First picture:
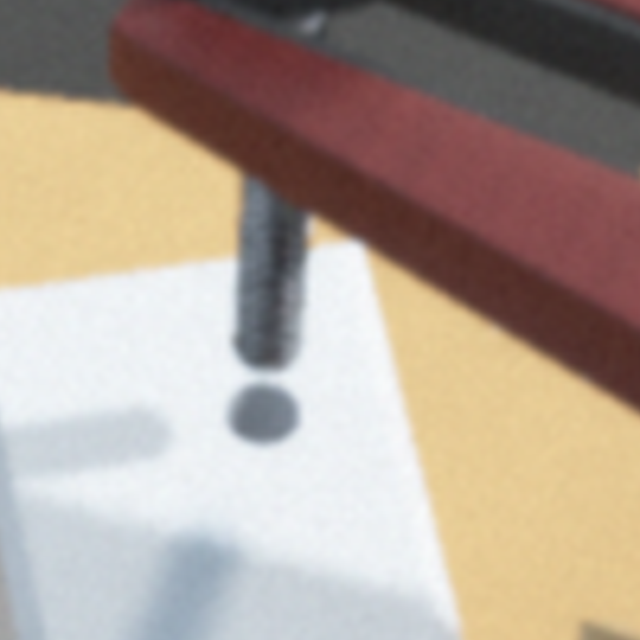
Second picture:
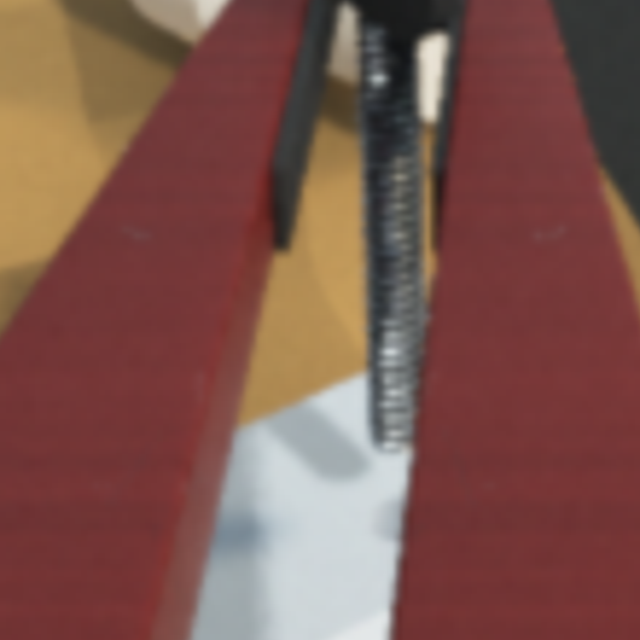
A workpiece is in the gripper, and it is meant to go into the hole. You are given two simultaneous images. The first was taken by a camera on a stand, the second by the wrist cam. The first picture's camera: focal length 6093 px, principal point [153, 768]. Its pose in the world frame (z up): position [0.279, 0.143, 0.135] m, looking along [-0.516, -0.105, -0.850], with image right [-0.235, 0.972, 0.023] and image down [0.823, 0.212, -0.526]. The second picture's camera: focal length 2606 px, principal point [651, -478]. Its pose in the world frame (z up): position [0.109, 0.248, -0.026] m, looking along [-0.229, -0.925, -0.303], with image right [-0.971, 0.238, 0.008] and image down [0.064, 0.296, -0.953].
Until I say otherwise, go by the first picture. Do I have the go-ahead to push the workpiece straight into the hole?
Yes. It's lined up and straight, so push it straight in.
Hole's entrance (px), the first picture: [262, 414]
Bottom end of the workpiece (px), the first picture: [267, 348]
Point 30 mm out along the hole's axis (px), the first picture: [285, 71]
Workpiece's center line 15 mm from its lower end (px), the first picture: [278, 178]
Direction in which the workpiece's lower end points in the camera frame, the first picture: [-0.02, 0.53, 0.85]
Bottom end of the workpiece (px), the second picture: [398, 437]
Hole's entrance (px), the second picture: [400, 519]
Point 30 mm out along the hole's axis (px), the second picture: [390, 101]
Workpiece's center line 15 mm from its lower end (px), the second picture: [393, 229]
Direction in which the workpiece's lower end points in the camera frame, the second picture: [-0.01, 0.95, 0.30]
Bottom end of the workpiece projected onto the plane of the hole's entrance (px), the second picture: [400, 519]
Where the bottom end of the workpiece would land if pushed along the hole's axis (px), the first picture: [262, 414]
